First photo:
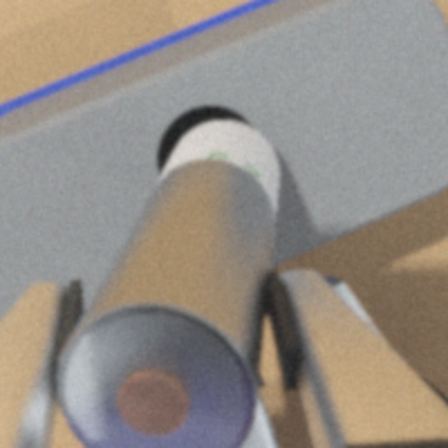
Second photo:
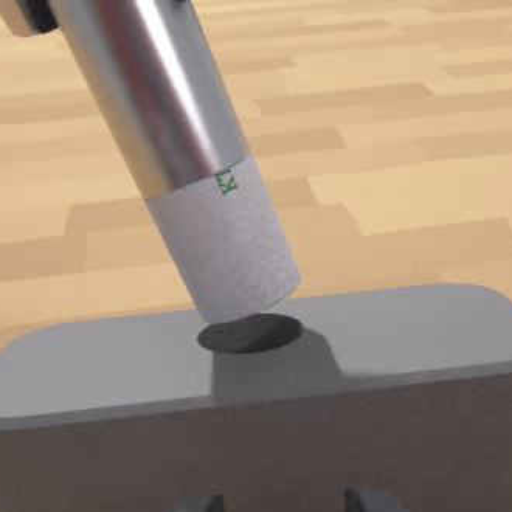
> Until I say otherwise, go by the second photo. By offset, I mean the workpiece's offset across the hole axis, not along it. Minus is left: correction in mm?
-0.9 mm

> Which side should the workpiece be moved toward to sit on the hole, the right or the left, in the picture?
left

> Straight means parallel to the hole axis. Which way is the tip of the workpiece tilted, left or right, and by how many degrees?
Right, 17 degrees

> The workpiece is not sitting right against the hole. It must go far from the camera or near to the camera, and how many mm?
Far from the camera, by 1.7 mm.
